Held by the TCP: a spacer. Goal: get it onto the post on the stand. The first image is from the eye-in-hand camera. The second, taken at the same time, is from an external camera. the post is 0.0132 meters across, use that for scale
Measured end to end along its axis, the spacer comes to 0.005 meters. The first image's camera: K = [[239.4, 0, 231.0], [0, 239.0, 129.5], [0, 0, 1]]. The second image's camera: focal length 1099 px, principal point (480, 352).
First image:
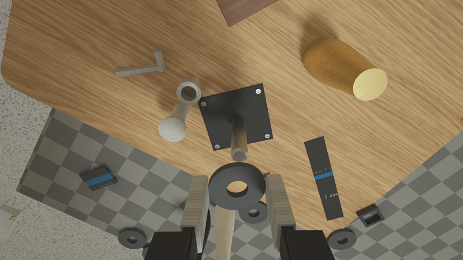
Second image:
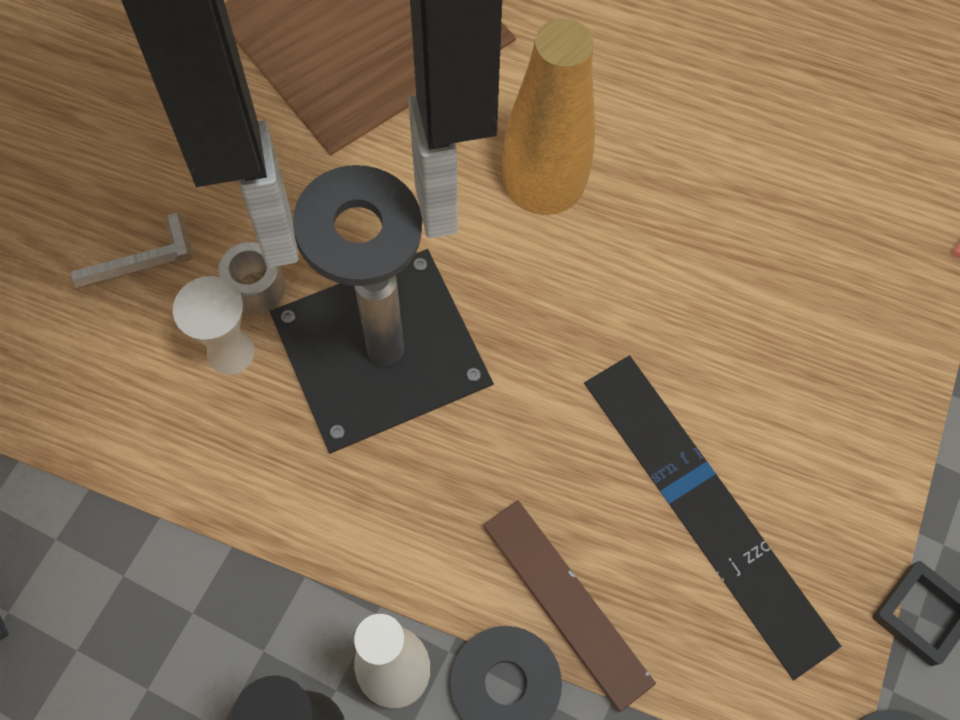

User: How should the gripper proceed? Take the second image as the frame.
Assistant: Swing the spacer's back end 5° left, pivoting on its leading end. Move the spacer 3 mm right. Then guide it straight on.
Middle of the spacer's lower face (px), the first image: (236, 184)
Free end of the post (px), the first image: (239, 156)
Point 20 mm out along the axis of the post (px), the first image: (240, 172)
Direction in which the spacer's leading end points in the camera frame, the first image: [-0.08, -0.48, 0.87]
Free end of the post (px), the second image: (374, 278)
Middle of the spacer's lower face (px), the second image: (358, 228)
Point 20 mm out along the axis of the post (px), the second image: (370, 248)
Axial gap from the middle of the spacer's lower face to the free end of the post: 32 mm
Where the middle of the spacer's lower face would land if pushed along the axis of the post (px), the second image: (366, 278)
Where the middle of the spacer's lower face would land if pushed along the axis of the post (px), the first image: (236, 156)

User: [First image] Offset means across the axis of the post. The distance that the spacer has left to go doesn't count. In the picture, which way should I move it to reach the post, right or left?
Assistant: right

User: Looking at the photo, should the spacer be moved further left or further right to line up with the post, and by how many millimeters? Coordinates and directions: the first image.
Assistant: Further right, 3 mm
